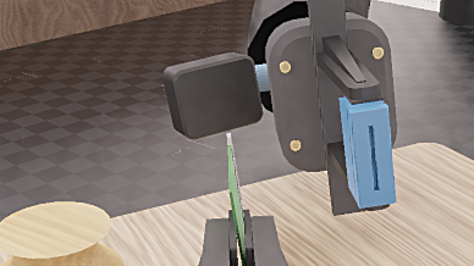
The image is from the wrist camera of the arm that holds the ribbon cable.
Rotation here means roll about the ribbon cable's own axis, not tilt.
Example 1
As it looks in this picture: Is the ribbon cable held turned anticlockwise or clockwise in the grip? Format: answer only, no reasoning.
anticlockwise
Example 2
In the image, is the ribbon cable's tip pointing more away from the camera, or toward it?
away
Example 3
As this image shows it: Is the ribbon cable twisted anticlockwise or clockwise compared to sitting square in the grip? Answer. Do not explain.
anticlockwise
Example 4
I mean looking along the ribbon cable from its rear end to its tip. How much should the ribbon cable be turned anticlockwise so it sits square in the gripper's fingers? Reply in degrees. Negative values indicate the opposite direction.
-6
